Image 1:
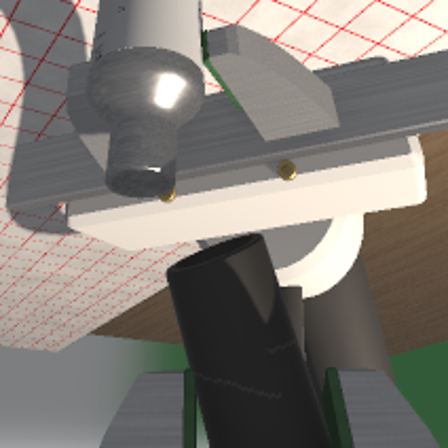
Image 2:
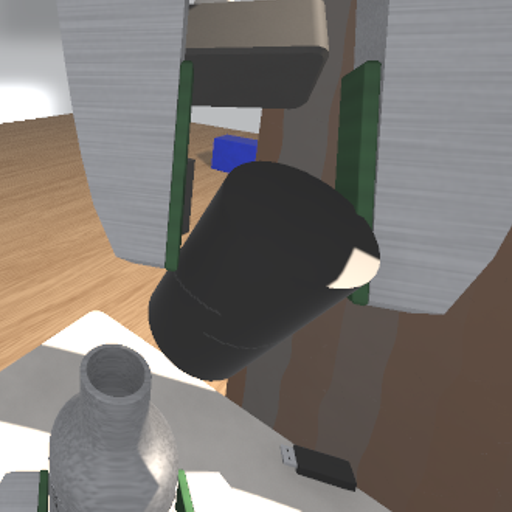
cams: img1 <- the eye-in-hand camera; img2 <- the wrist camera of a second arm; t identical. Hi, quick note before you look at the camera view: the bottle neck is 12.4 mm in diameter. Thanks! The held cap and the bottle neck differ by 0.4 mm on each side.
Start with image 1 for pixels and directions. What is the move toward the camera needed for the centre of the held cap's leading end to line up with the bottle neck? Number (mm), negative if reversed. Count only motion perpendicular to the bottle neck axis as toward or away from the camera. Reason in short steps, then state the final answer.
Image 1: leading end at (214, 251), bottle neck at (140, 184)
Image 2: leading end at (196, 324), bottle neck at (115, 370)
Let g be the gap along the axis, d the offset away from image 1's camera, and s the offset to the right in image 1
s ≈ 12.3 mm
In image 1 it looks 9.3 mm out along the axis: 0.92 g + 0.38 d - 0.03 s = 9.3
In image 2 it looks 7.7 mm out along the axis: 0.69 g - 0.71 d - 0.17 s = 7.7
Solving: g = 11.6 mm, d = -2.6 mm
So: -2.6
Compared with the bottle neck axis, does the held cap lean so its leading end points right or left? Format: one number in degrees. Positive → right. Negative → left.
-18
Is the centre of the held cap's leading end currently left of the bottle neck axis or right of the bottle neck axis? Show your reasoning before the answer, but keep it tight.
Leading end at (214, 251), bottle neck at (140, 184)
Gap along the axis ≈ 11.5 mm
Pushed straight on, it lands at (211, 176)
Its miss has a component of 70.5 px right
Scale that way ≈ 5.75 px/mm
Offset = 70.5 / 5.75 = 12.3 mm
So: Right
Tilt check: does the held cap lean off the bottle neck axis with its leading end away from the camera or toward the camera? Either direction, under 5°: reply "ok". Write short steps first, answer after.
If it were straight, the held cap would be seen about 73° from end-on
It's seen about 97° from end-on
Its tail end leans 97 - 73 = 24° away from the camera, so its leading end points toward the camera
So: Toward
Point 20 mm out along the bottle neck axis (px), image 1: (132, 324)
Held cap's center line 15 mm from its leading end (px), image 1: (248, 366)
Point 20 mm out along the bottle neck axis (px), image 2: (119, 269)
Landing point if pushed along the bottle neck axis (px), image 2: (190, 381)
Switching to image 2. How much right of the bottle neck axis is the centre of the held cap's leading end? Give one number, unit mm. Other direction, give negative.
12.5
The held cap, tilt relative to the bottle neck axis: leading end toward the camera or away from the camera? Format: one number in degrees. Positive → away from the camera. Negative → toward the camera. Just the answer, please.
25
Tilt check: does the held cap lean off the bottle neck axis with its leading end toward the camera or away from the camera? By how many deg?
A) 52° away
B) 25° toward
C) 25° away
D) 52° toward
C
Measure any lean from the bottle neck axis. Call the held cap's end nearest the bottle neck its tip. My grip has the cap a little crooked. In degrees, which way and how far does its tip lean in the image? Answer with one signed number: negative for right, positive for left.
15°
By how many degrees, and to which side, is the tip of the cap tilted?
15° to the left
